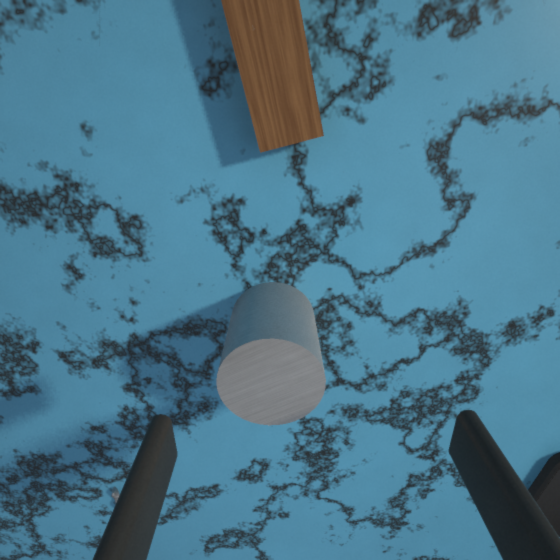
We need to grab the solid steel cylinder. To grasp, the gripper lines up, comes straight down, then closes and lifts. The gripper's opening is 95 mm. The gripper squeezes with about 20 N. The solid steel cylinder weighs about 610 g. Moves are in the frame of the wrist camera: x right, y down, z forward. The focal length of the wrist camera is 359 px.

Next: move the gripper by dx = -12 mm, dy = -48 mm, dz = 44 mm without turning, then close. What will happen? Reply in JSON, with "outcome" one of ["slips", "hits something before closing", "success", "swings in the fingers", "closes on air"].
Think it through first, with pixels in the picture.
Open fingertips: [178, 291] and [380, 288]
Their height above the table: 14 mm
Way in: clear.
The fingers overlap it by 37 mm from their tips.
They meet a corner or a slope.
That's too steep for friction to hold.
Answer: {"outcome": "slips"}

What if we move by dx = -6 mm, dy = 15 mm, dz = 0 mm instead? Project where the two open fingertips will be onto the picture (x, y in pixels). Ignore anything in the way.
[157, 478] and [432, 475]

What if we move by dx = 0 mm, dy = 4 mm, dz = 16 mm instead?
[187, 427] and [430, 424]
